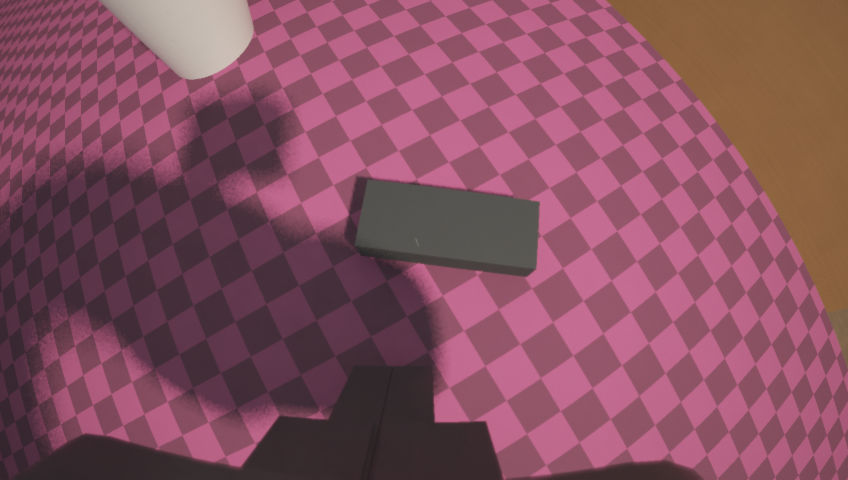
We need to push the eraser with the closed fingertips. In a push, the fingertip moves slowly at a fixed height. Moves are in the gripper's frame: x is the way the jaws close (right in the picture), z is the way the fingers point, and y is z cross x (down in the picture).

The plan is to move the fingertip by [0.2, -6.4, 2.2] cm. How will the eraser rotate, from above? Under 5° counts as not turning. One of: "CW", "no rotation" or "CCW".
CW

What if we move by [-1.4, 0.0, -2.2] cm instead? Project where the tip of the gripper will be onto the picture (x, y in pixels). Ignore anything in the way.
[336, 425]

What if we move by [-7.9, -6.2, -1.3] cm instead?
[139, 200]

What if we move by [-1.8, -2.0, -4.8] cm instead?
[284, 396]
